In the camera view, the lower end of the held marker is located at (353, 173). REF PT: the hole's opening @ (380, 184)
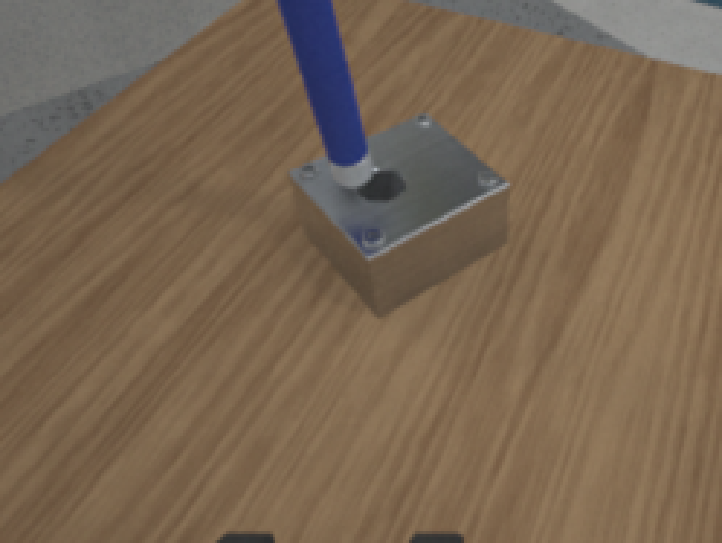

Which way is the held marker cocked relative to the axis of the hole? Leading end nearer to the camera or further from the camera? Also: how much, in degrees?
further, 8°
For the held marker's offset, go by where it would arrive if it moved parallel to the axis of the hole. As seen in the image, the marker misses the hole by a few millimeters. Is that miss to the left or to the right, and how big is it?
To the left, 8 mm
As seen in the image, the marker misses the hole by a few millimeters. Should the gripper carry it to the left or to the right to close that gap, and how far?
To the right, 8 mm
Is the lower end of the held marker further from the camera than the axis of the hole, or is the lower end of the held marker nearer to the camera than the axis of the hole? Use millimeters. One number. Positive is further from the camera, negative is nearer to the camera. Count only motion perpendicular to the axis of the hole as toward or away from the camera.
3
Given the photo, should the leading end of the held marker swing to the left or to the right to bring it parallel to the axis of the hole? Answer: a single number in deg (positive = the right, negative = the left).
-3
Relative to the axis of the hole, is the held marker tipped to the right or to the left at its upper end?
left
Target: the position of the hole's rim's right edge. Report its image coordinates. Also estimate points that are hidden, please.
(404, 181)
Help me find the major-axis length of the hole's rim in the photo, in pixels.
49 px
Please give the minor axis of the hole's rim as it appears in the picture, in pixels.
32 px
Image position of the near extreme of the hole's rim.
(383, 200)
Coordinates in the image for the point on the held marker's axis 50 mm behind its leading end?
(322, 62)
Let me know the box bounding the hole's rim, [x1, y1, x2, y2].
[356, 168, 404, 201]
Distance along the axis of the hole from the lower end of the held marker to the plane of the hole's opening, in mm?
4 mm
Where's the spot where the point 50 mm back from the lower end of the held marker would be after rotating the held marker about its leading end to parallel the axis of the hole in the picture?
(331, 46)
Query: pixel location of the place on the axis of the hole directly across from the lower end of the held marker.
(379, 176)
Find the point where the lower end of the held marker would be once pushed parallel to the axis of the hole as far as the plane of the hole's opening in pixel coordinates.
(355, 181)
